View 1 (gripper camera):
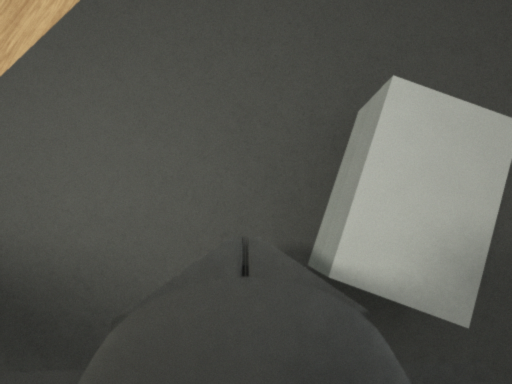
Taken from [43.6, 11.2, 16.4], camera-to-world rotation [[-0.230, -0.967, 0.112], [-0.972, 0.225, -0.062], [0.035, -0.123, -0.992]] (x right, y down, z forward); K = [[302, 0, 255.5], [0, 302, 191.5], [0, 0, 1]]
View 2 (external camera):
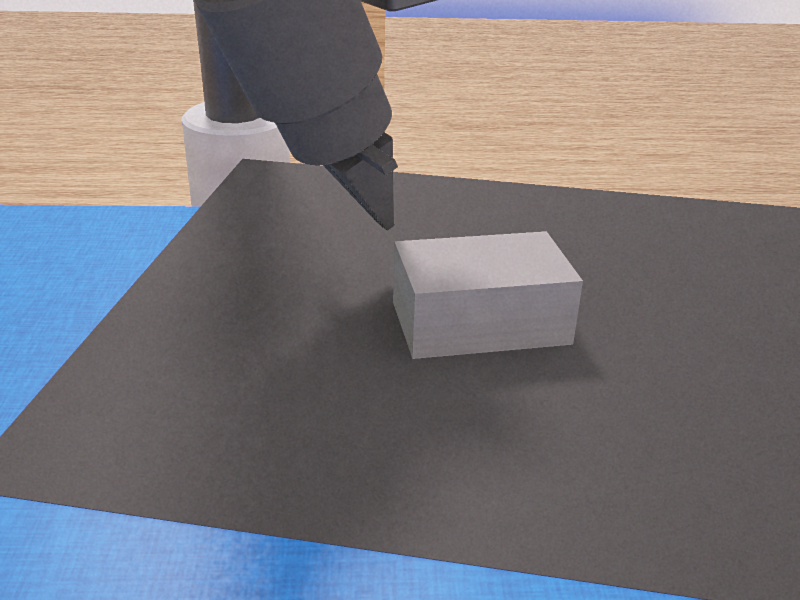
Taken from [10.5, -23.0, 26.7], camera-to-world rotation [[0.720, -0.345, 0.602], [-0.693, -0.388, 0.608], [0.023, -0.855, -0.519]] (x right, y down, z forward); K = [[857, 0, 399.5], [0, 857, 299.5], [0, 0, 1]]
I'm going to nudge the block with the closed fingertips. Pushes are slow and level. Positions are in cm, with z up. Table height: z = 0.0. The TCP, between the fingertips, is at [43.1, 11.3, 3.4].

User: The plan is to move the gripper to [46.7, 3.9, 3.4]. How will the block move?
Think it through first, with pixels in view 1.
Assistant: The push goes from [245, 241] to [386, 124].
In view 1, it goes mostly right.
The center of mass is at [403, 200]. Projected to the push's height, it's at [419, 197].
The push's line passes above the center of mass.
Pushing right, above the center of mass, turns it clockwise.
Answer: It slides, and turns clockwise by about 15° (seen from above).

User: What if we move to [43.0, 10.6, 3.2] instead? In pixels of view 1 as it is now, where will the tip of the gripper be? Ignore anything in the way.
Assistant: [262, 239]

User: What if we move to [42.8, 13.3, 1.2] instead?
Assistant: [206, 254]

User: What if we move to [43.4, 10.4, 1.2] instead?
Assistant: [262, 229]

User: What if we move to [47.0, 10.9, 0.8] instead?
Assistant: [235, 164]
